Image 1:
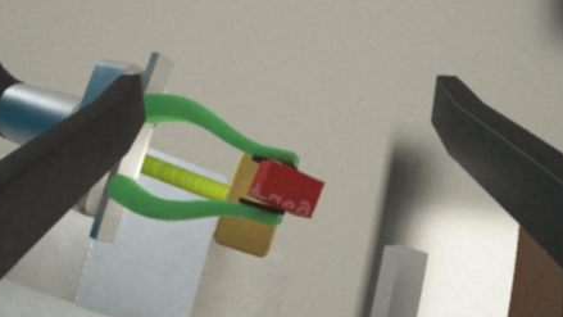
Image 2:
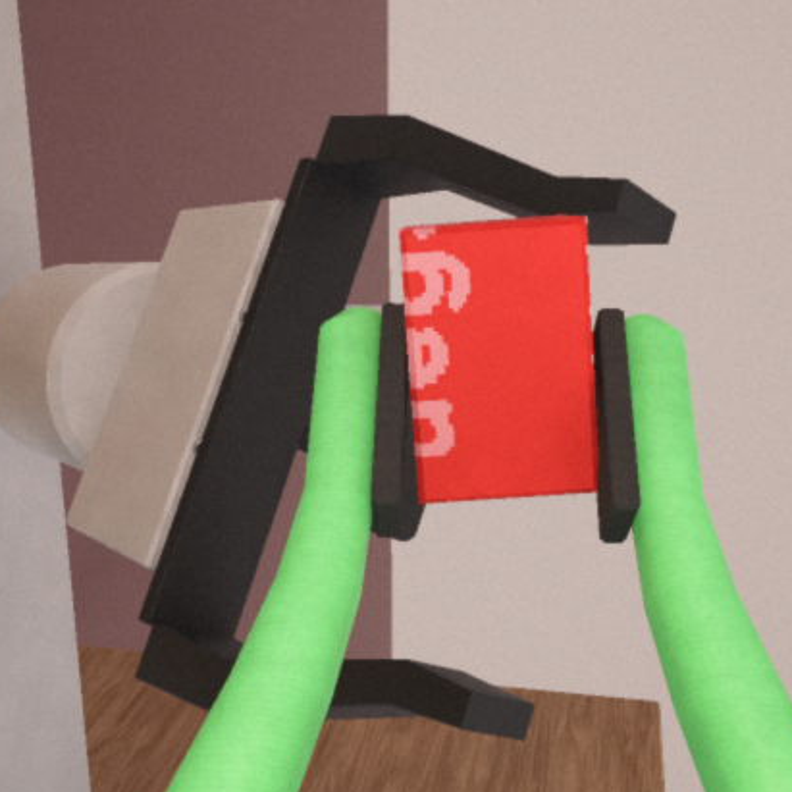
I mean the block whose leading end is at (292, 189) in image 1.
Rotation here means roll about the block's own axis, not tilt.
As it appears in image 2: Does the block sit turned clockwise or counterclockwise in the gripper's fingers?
Counterclockwise

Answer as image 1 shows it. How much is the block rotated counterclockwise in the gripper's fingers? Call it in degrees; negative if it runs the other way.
-5

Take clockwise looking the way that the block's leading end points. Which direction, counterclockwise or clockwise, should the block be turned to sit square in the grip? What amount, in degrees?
5° clockwise

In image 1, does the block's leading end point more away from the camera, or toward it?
Toward
